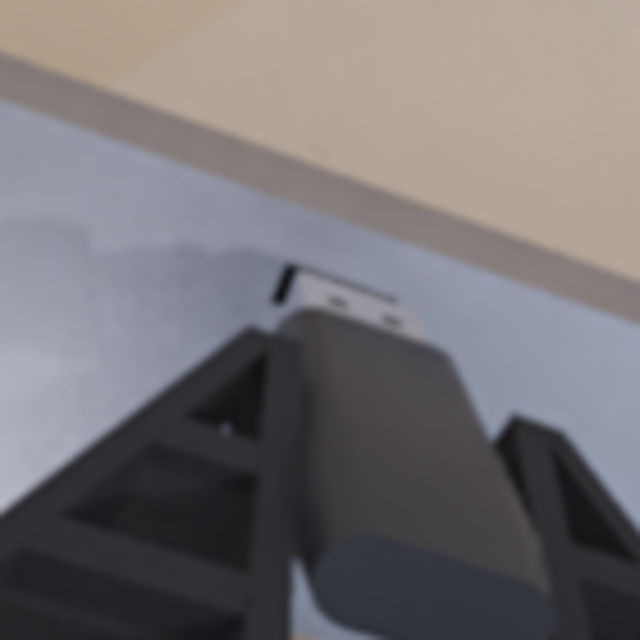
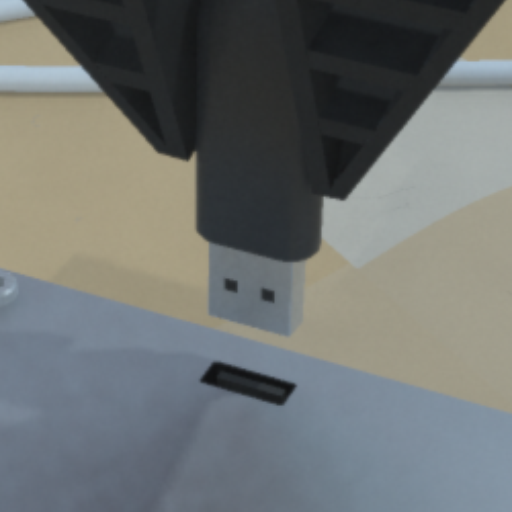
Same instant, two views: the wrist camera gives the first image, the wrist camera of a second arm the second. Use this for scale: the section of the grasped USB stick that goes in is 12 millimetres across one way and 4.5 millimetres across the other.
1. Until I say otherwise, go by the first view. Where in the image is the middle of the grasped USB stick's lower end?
(349, 310)

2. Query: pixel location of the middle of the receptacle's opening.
(334, 301)

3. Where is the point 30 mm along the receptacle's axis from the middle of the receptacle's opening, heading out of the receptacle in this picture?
(356, 474)

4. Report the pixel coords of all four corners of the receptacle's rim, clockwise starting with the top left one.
(286, 261), (399, 300), (380, 340), (268, 302)

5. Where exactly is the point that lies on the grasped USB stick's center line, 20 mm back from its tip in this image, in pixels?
(375, 403)

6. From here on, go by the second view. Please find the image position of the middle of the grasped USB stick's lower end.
(255, 319)

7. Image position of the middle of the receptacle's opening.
(248, 383)

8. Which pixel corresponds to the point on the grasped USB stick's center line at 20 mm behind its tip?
(259, 185)

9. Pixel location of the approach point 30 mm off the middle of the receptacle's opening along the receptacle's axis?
(243, 197)

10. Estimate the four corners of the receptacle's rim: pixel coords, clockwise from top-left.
(214, 360), (298, 384), (282, 406), (197, 381)

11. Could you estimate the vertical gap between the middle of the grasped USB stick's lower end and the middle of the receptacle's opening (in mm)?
8.4

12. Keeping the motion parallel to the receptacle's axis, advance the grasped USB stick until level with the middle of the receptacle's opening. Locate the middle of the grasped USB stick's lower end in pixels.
(256, 367)

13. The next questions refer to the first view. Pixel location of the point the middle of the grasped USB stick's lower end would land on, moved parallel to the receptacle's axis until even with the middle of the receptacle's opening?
(343, 271)

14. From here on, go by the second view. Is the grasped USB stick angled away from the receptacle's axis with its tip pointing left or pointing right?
left

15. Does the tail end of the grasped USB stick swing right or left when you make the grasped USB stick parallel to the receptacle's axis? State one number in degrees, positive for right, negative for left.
-2.5

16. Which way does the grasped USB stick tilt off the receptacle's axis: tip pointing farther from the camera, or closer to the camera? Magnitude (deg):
6.0° closer

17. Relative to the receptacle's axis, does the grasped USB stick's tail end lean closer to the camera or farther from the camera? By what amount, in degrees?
6.0° farther

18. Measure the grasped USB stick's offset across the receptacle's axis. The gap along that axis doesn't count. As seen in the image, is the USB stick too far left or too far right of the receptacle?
Too far right

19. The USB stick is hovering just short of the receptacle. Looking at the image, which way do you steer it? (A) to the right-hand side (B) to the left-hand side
B

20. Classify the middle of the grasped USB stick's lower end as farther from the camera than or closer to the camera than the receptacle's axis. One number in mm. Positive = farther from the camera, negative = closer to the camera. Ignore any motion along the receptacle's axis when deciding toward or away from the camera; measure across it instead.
3.3

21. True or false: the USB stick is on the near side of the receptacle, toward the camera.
False

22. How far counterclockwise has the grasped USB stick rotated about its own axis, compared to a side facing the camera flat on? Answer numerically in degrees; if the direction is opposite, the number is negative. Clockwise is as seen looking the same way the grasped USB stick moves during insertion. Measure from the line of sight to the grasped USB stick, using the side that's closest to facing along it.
-24.3
